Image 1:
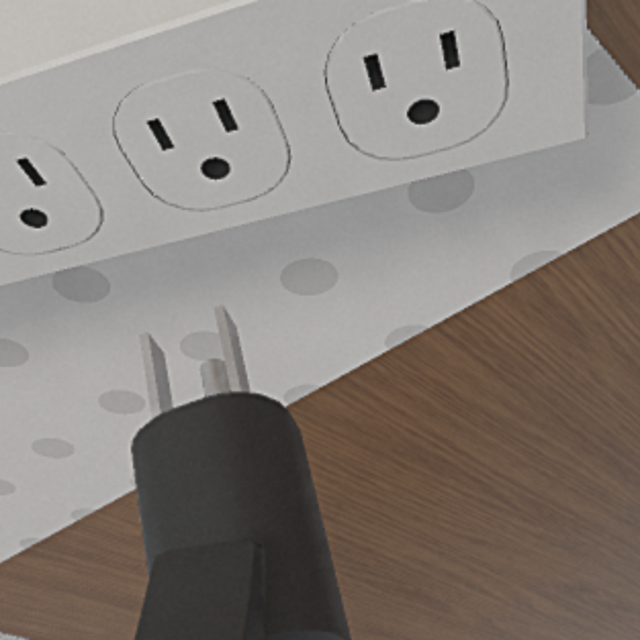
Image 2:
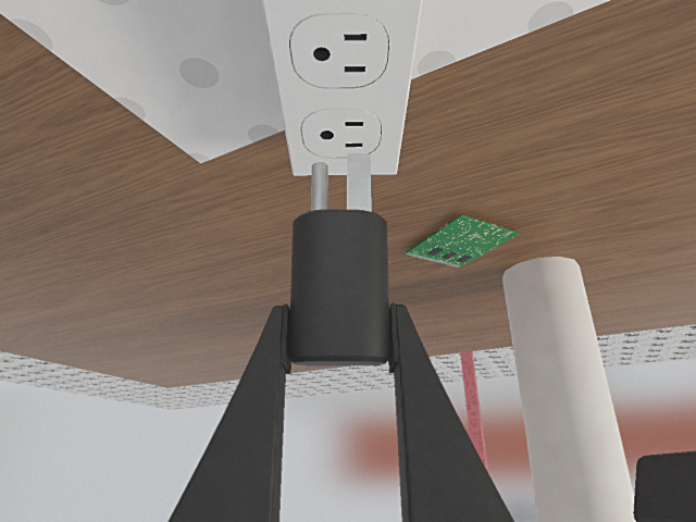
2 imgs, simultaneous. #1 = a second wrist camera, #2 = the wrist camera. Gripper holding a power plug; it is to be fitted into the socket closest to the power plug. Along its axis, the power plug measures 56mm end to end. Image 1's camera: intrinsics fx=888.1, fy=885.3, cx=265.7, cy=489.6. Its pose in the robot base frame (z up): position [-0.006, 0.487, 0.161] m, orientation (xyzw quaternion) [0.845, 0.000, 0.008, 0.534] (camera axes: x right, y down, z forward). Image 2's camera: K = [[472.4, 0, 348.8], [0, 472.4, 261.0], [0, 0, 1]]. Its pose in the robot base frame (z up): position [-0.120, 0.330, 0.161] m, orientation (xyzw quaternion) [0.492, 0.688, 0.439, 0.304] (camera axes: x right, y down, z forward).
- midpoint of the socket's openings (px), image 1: [203, 146]
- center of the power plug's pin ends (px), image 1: [200, 346]
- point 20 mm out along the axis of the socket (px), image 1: [201, 229]
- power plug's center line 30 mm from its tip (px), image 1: [230, 506]
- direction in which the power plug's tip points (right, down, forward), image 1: [-0.18, -0.87, 0.46]
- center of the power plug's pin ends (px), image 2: [340, 164]
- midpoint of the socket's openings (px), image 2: [339, 54]
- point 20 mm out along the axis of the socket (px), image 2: [339, 100]
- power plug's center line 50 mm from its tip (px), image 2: [339, 339]
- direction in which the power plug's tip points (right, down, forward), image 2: [0.00, -0.96, 0.26]
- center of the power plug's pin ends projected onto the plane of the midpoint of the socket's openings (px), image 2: [339, 54]
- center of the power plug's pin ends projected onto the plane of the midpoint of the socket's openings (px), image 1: [204, 146]

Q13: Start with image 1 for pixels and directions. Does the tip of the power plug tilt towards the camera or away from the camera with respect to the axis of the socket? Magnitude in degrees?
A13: away, 3 degrees

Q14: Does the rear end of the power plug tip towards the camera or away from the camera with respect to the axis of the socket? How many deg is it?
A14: towards, 3 degrees

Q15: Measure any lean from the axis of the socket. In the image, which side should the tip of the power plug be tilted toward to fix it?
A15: Right

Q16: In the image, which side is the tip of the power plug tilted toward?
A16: Left
